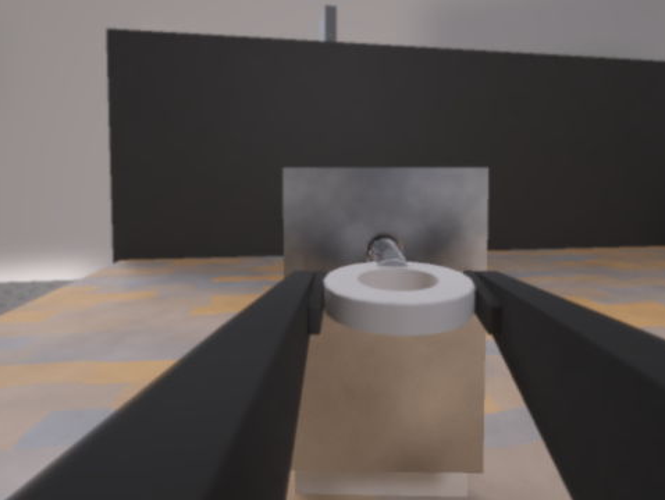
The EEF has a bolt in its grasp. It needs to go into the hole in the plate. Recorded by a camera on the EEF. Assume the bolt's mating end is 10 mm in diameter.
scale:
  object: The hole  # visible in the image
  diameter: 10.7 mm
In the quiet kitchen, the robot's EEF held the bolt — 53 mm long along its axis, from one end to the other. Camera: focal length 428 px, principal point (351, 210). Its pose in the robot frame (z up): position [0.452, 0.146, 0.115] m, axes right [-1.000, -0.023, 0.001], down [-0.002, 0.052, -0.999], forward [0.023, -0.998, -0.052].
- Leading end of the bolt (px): (384, 254)
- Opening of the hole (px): (383, 251)
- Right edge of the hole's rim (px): (400, 251)
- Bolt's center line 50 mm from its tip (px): (404, 313)
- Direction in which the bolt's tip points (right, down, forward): [0.00, -0.12, 0.99]
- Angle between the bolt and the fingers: 4 degrees
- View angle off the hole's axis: 9 degrees
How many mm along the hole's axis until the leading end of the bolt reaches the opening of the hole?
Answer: Hard to tell when looking along the axis: about 0 to 14 mm. A look from the side would settle it.
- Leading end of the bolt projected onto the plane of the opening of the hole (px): (383, 251)
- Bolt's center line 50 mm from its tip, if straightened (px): (398, 295)
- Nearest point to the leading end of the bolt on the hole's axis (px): (384, 254)
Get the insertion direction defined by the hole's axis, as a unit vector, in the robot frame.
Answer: [0.00, -1.00, 0.00]
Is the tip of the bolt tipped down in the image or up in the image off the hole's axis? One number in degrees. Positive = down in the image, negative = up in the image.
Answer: -4
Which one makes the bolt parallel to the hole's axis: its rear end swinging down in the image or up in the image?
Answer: Up
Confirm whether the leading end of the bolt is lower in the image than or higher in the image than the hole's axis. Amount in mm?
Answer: 0.0 mm
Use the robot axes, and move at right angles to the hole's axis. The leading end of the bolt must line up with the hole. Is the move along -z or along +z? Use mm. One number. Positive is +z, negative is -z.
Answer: 0.0
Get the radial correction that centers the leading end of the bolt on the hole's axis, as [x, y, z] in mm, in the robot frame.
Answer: [-0.1, 0.0, 0.0]
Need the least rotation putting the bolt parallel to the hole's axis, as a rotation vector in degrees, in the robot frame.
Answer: [4, 0, -1]
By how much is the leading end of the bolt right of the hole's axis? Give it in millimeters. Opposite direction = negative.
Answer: -0.1
